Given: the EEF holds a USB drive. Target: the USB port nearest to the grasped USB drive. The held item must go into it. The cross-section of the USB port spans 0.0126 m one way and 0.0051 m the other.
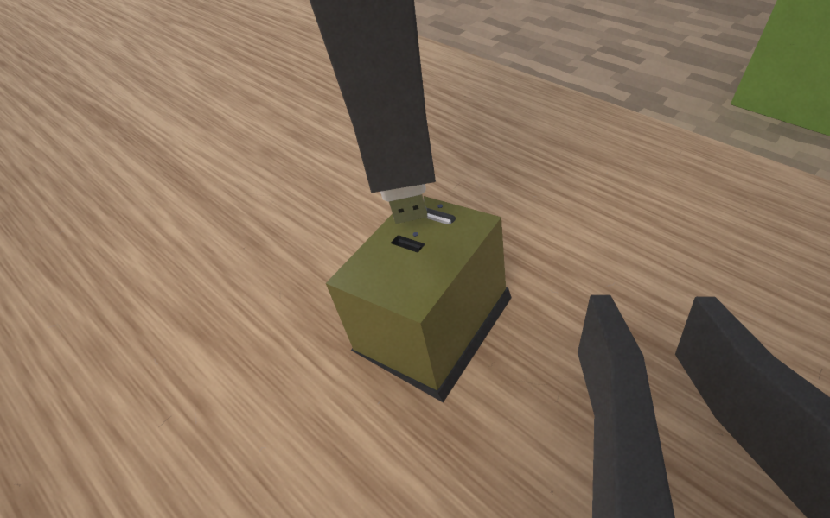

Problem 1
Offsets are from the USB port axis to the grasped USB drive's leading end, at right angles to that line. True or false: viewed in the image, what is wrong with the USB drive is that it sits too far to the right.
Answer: True
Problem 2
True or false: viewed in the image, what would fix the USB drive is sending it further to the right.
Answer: False
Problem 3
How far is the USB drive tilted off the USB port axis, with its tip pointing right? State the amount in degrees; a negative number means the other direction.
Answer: 2.5
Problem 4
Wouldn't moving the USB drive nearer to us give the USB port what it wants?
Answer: Yes
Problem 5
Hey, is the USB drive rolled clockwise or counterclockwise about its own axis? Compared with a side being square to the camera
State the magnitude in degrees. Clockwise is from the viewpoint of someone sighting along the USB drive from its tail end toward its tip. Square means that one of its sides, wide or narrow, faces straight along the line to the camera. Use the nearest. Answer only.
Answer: clockwise, 5.7 degrees
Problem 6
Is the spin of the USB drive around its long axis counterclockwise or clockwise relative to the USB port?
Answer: counterclockwise
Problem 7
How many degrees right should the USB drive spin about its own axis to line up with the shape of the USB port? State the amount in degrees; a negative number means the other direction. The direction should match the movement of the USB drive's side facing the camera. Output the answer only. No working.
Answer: -38.1
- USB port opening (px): [407, 243]
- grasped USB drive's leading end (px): [411, 217]
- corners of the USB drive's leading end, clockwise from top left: [394, 216], [426, 209], [428, 217], [395, 224]
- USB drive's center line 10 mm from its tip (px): [405, 195]
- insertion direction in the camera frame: [0.16, 0.71, 0.68]
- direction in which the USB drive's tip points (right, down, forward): [0.20, 0.68, 0.70]
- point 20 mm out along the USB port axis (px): [397, 200]
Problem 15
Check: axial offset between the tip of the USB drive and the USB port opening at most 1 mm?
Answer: no
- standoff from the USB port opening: 7.9 mm
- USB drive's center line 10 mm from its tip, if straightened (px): [406, 195]
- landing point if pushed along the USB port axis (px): [414, 233]
